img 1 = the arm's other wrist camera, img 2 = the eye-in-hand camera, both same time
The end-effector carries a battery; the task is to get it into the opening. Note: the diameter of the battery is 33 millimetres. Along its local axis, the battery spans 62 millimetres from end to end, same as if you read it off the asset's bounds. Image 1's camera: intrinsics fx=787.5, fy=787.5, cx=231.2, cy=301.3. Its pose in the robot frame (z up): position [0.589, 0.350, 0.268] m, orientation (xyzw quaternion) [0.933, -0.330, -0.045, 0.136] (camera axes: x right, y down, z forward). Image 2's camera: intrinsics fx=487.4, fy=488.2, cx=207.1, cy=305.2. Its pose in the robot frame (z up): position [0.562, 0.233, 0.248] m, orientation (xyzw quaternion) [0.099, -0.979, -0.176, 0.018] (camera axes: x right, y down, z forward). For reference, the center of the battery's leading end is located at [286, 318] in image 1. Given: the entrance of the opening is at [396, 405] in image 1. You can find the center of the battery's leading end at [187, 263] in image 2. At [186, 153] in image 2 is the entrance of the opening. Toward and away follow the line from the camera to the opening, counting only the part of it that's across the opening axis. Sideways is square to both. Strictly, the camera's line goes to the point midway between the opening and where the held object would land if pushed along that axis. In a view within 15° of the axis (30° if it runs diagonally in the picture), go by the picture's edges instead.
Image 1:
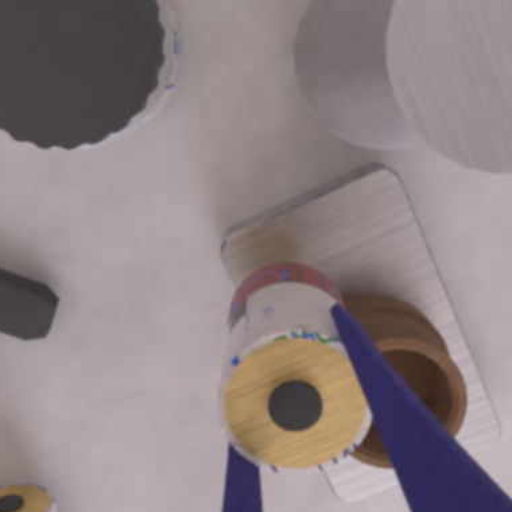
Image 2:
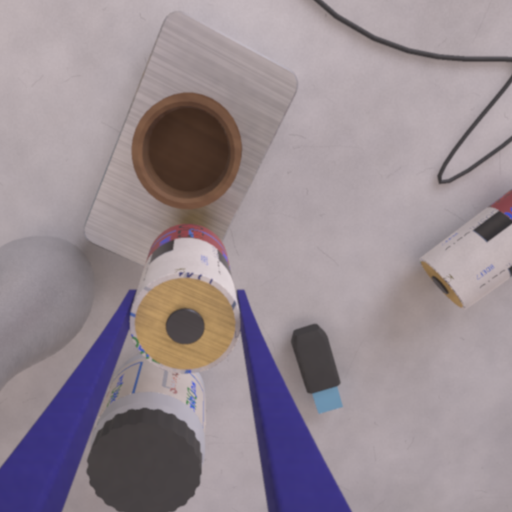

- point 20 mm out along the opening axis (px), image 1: [411, 435]
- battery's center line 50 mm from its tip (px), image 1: [293, 385]
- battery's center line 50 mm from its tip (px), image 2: [185, 310]
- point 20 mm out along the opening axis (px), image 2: [183, 157]
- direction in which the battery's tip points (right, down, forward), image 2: [-0.02, -0.38, 0.92]
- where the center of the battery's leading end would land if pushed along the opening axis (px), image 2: [188, 262]
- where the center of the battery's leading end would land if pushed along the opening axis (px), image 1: [286, 317]

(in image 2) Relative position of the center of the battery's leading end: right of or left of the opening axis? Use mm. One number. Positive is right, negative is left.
0.1

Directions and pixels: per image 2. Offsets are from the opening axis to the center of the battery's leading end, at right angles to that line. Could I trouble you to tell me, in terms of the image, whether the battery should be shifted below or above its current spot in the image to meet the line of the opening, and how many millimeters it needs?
Above, 42.8 mm

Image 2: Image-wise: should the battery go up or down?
Up

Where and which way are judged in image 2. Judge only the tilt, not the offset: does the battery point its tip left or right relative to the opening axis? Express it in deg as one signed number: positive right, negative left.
-1

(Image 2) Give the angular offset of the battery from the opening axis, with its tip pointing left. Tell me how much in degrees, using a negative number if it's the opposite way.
1

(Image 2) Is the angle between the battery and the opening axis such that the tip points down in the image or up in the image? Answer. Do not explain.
up

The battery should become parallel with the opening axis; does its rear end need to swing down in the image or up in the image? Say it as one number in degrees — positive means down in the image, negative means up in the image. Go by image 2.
-2
